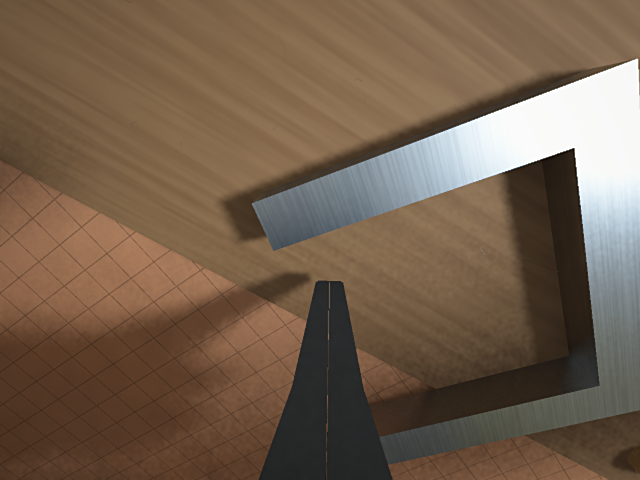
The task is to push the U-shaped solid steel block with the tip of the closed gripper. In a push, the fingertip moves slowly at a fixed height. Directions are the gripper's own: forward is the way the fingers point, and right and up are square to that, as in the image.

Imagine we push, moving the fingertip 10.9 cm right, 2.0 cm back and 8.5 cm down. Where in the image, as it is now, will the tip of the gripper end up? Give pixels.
(529, 430)

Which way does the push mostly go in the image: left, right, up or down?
right

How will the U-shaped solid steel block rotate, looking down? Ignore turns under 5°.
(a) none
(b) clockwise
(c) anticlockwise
c
